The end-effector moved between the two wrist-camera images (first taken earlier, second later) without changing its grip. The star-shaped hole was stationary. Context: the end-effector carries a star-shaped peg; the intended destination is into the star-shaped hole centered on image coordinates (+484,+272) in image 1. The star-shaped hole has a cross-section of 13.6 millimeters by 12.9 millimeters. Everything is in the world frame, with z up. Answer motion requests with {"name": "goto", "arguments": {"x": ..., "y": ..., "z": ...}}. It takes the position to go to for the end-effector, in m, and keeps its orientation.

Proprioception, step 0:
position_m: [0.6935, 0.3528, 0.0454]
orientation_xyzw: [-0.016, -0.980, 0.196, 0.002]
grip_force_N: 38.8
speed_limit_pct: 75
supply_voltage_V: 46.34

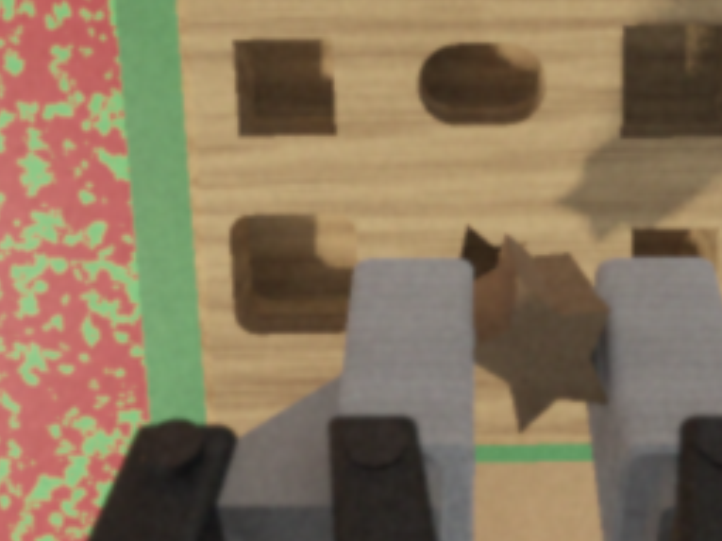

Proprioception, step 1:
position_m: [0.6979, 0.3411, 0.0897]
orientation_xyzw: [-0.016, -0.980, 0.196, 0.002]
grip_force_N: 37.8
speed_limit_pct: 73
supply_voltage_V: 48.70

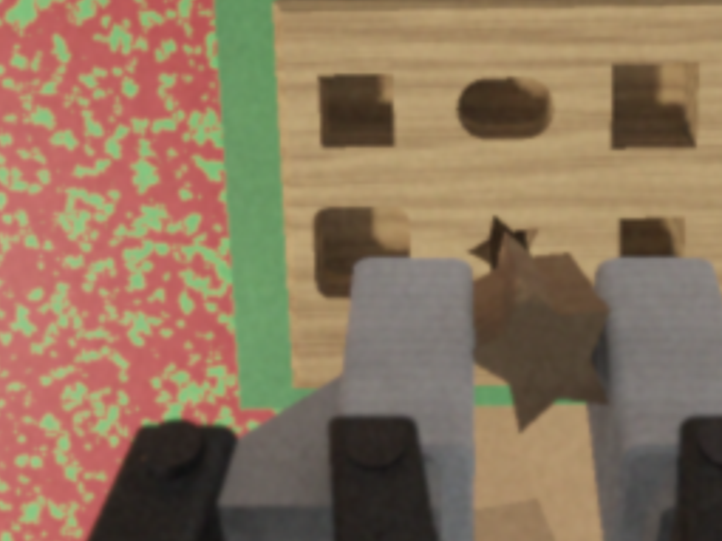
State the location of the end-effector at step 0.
[0.6935, 0.3528, 0.0454]
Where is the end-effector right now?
[0.6979, 0.3411, 0.0897]
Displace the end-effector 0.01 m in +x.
{"name": "goto", "arguments": {"x": 0.7079, "y": 0.3411, "z": 0.0897}}
